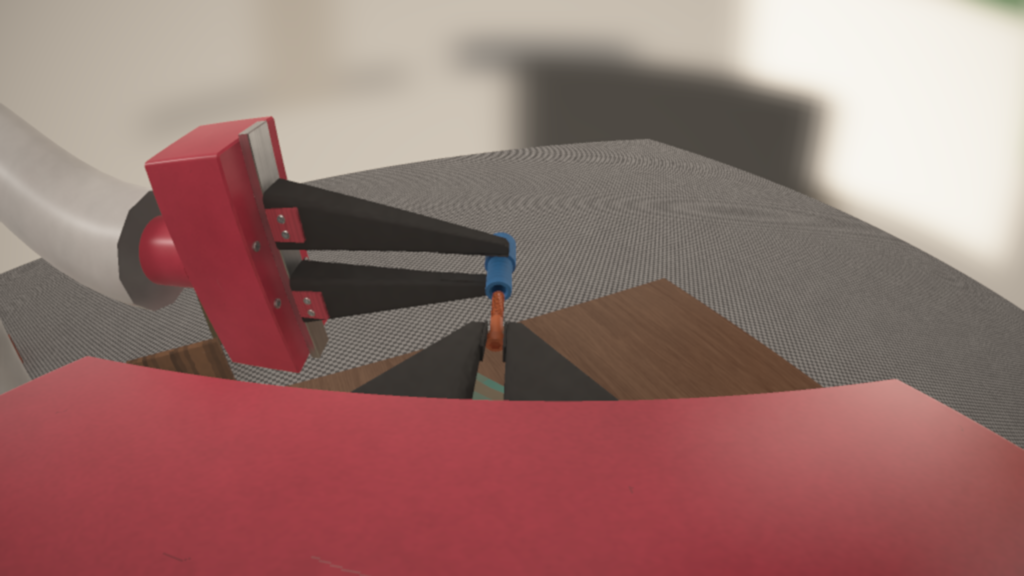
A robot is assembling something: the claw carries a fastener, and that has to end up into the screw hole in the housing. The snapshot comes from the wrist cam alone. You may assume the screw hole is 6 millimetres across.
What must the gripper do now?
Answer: It's lined up and straight, so slide it straight in.
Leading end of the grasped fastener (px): (498, 295)
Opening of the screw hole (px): (498, 291)
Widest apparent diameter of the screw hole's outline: 15 px
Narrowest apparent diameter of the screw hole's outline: 11 px
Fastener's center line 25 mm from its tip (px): (495, 340)
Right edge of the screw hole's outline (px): (505, 292)
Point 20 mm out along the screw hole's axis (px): (496, 326)
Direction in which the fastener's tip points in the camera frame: [0.02, -0.63, 0.77]
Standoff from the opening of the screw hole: 2.3 mm
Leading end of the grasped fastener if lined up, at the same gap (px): (498, 295)
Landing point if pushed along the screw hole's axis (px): (498, 292)
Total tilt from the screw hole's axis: 0°
